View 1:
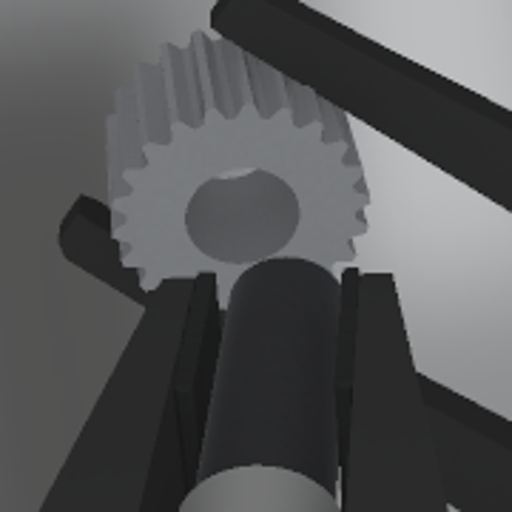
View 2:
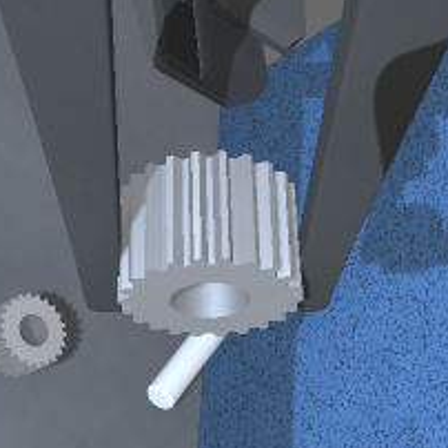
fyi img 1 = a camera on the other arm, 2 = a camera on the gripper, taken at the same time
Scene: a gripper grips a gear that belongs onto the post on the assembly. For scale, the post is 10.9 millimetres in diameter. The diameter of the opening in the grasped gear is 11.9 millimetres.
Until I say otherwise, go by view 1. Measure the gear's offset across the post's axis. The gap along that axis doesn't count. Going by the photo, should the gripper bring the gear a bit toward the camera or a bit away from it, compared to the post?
A bit toward the camera, 4.0 mm.

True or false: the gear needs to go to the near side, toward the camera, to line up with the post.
True

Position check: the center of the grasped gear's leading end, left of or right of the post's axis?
left

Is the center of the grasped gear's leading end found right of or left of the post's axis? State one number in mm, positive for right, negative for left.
-5.6

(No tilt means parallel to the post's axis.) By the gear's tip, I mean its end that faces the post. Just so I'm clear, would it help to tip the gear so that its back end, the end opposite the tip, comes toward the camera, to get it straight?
No

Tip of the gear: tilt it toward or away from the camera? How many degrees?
Toward, 2.7°

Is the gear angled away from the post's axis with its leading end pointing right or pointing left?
right

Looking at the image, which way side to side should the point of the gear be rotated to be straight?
Left
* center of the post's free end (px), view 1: (288, 307)
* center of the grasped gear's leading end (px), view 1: (243, 217)
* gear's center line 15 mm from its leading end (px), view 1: (228, 142)
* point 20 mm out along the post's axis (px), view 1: (301, 201)
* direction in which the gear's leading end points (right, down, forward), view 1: [0.20, 0.55, -0.81]
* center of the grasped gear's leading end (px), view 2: (207, 199)
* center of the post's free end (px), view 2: (235, 81)
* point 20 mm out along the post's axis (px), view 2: (247, 172)
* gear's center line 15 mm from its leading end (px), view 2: (209, 288)
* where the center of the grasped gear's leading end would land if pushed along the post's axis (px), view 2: (197, 97)
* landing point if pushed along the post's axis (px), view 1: (221, 335)

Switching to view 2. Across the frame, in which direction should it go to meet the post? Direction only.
right

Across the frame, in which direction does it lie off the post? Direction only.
left
